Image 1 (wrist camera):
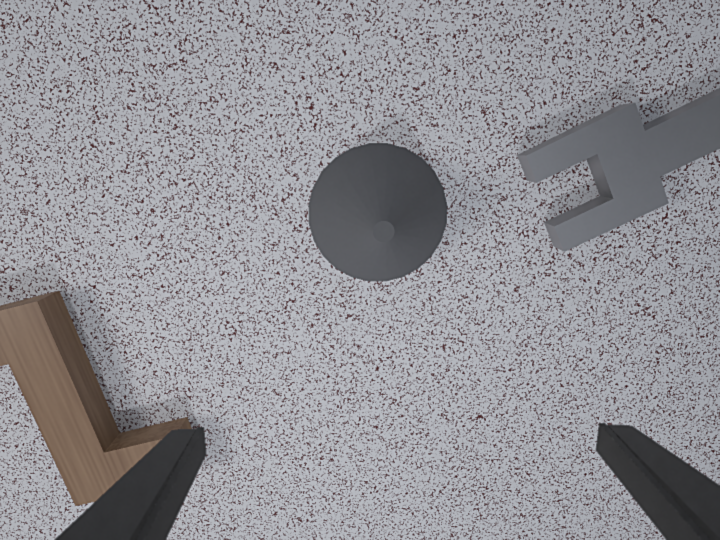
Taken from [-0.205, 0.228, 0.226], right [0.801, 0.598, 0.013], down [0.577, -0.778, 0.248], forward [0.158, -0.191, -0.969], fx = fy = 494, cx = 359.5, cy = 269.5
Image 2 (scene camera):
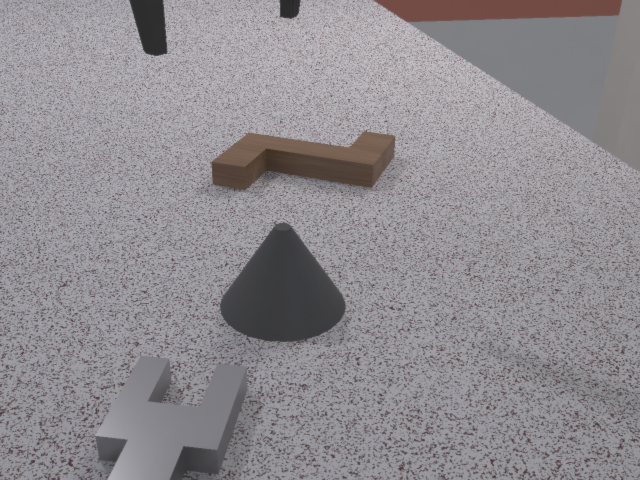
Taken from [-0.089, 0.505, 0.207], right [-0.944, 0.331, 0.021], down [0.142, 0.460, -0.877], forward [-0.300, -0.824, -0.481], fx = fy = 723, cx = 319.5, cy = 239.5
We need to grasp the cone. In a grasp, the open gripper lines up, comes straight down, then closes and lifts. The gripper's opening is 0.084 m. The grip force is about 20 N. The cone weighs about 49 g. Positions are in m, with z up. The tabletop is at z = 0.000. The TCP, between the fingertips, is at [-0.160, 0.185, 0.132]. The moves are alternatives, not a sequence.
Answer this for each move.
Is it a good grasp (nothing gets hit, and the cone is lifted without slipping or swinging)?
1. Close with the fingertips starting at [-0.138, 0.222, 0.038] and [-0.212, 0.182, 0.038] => No
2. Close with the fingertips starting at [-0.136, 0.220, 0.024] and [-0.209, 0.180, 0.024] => No
